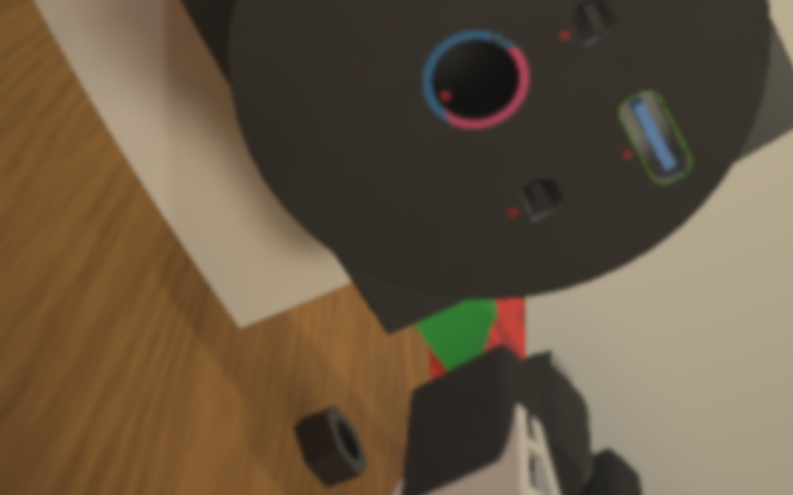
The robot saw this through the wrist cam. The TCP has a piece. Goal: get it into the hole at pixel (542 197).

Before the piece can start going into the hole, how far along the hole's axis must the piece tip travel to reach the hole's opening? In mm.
59.6 mm

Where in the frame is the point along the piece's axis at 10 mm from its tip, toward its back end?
(542, 399)

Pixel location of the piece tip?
(542, 374)

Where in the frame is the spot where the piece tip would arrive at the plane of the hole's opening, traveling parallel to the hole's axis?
(492, 208)

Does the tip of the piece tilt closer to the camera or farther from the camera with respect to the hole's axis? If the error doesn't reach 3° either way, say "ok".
farther

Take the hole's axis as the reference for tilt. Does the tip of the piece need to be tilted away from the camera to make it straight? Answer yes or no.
no

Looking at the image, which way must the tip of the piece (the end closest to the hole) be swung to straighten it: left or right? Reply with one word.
left
